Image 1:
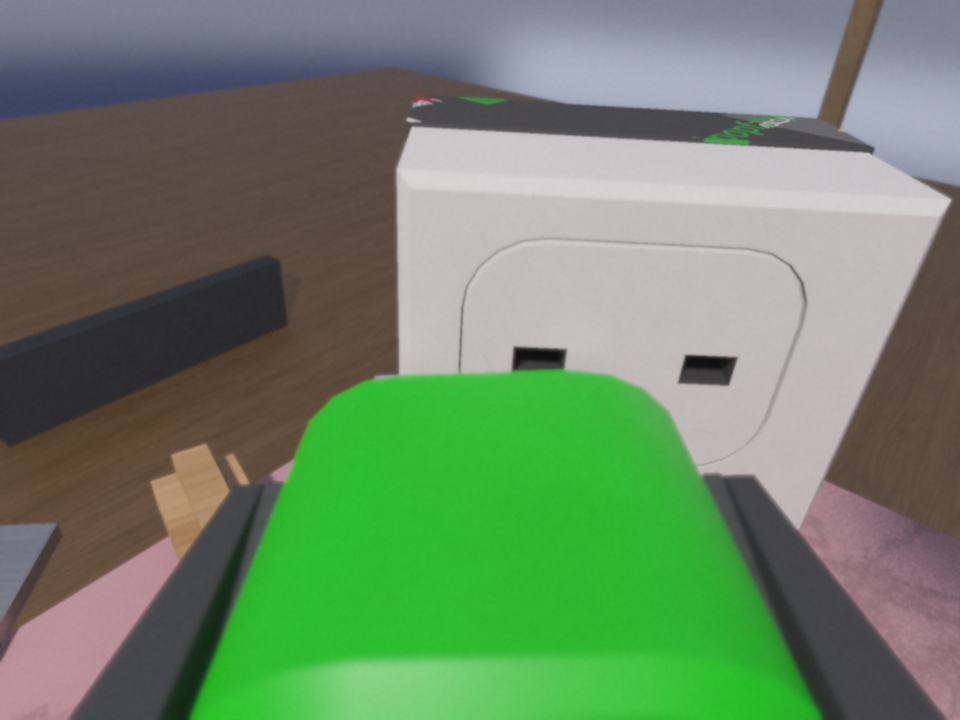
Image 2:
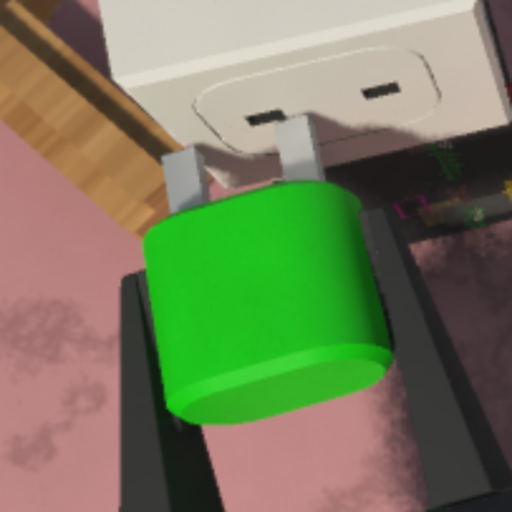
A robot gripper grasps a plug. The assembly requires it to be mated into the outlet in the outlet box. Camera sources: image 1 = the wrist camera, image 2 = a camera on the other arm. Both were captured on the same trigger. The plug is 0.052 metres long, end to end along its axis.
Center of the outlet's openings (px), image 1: (623, 366)
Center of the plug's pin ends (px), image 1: (487, 384)
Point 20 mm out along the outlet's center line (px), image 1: (658, 472)
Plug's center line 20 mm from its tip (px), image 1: (490, 482)
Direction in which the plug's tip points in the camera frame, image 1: [-0.01, -0.47, 0.88]
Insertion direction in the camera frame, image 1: [0.00, -0.54, 0.84]
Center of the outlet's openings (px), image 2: (323, 104)
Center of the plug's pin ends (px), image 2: (238, 138)
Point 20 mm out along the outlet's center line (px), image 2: (345, 200)
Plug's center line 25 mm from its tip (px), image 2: (259, 255)
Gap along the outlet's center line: 1.4 mm
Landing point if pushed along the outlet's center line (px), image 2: (236, 131)
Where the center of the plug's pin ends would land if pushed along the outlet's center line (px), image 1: (486, 378)
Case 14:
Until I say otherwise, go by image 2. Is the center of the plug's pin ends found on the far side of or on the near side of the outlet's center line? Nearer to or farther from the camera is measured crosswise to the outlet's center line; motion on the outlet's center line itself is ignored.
Far side
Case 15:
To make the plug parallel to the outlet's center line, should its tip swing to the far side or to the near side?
Near side
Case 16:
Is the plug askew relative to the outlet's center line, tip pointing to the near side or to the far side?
Far side
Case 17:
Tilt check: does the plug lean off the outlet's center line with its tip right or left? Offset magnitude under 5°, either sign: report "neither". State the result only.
neither
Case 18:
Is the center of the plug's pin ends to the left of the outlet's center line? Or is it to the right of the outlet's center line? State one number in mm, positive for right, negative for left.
-16.5
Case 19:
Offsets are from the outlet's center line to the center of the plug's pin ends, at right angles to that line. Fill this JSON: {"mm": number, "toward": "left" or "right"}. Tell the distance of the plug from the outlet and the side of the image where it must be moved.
{"mm": 16.5, "toward": "right"}
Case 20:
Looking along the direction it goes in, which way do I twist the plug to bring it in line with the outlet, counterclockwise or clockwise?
Twist it 4.7° clockwise.
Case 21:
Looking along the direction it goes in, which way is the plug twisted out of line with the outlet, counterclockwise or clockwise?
It's twisted 4.7° counterclockwise out of line.
